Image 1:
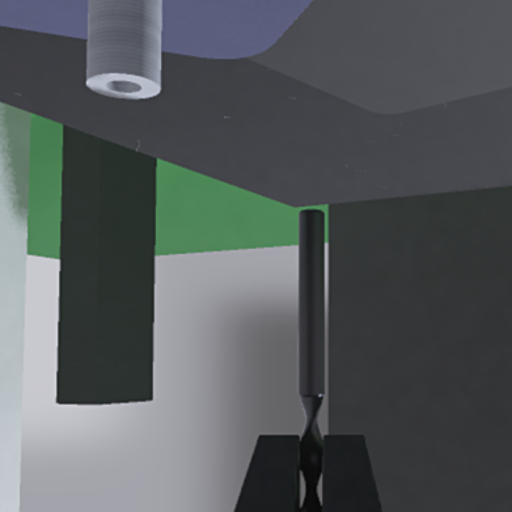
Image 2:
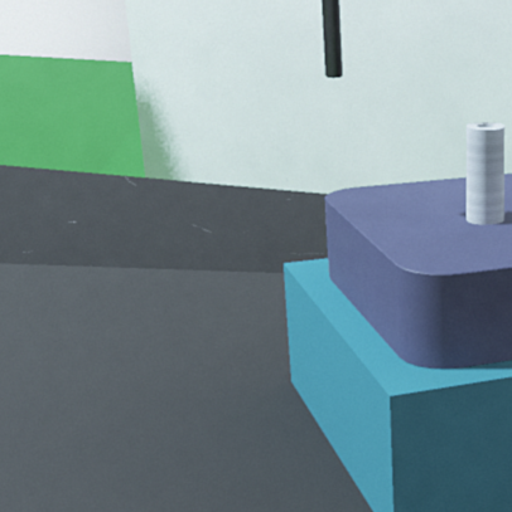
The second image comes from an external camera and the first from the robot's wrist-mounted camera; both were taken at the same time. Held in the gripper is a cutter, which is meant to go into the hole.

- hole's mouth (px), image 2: (485, 126)
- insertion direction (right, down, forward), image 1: [0.00, -1.00, 0.07]
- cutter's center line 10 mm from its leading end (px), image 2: (332, 32)
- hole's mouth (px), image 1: (123, 86)
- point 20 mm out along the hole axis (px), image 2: (485, 37)
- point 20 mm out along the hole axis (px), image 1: (120, 245)
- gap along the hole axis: 10.6 mm
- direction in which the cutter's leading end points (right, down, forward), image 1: [0.00, -1.00, 0.07]
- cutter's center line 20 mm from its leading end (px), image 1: (311, 337)
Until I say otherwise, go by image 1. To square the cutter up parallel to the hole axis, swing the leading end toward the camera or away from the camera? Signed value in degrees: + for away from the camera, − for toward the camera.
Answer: 0
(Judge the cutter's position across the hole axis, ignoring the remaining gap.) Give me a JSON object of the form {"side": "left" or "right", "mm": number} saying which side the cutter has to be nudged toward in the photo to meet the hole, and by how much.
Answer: {"side": "left", "mm": 26.1}
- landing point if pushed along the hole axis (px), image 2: (336, 123)
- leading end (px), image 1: (311, 211)
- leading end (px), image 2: (334, 77)
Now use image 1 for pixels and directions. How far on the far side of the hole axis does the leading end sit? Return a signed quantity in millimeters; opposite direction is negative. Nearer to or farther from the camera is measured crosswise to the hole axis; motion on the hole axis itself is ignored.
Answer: 23.0
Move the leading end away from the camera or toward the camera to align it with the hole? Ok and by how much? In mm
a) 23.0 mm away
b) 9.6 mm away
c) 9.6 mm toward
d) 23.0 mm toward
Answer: d
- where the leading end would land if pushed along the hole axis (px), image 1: (311, 144)
